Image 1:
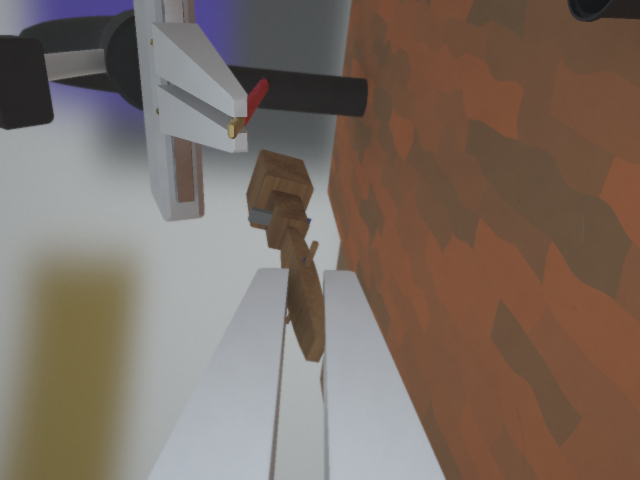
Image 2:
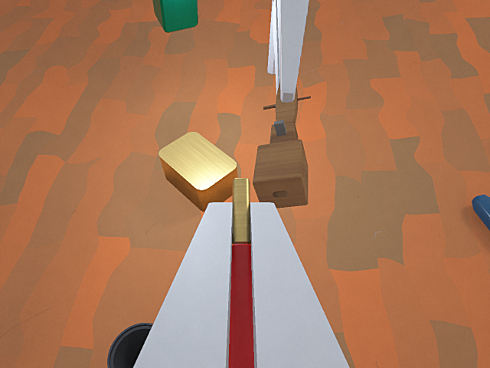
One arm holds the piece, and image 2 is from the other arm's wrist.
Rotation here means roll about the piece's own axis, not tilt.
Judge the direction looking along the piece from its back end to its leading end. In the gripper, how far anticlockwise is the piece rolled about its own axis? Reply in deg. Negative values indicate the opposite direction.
-18
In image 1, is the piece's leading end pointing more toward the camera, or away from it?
Away
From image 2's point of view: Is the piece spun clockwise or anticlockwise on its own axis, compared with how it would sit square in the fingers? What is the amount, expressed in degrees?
Anticlockwise, 18 degrees
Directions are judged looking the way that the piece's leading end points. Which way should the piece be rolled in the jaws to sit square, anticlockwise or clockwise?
Anticlockwise
